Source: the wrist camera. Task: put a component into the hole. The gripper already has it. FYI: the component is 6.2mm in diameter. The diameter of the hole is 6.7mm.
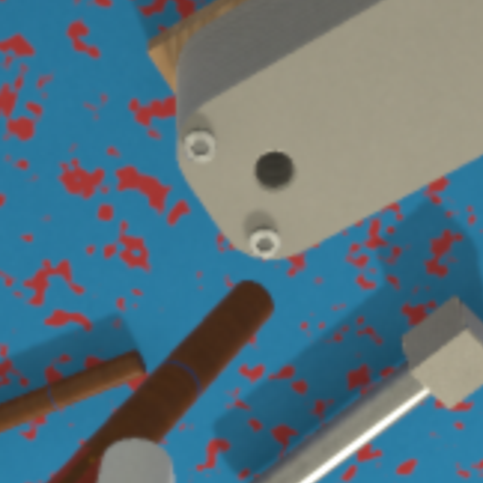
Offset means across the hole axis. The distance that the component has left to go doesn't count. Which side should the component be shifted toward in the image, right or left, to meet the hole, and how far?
Right, 5.3 mm

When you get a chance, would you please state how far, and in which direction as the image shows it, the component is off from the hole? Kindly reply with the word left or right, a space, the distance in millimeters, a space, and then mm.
left 5.3 mm

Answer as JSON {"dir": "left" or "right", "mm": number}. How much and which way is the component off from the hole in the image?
{"dir": "left", "mm": 5.3}

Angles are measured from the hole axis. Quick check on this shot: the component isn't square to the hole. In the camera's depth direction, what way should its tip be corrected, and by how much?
Toward the camera, 3°

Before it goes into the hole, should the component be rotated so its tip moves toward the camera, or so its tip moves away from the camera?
It should be rotated so its tip moves toward the camera.

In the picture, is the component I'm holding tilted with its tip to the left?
No

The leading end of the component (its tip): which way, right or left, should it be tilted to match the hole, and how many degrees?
Left, 28°

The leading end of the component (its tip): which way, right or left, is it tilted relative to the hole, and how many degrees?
Right, 28°

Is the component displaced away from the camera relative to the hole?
No

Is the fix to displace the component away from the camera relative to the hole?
Yes

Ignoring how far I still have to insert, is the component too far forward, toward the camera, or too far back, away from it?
It's too far forward.
